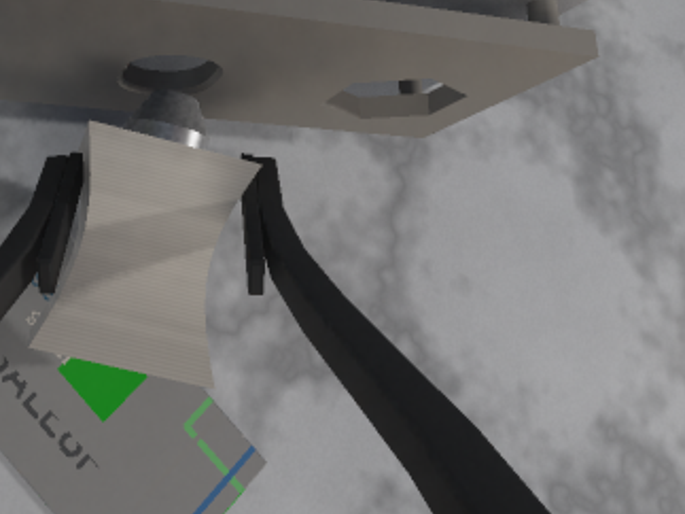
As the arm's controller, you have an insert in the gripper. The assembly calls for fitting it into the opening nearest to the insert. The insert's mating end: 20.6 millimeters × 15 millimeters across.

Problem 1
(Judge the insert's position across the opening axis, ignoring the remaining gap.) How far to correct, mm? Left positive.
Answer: 0.9 mm
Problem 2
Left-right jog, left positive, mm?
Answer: 0.9 mm
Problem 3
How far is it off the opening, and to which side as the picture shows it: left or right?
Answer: 0.9 mm to the right
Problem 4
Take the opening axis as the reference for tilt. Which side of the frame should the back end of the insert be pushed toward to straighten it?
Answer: Right
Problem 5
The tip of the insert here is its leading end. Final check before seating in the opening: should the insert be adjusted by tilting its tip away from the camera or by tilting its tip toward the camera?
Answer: It should be adjusted by tilting its tip 4.5° away from the camera.
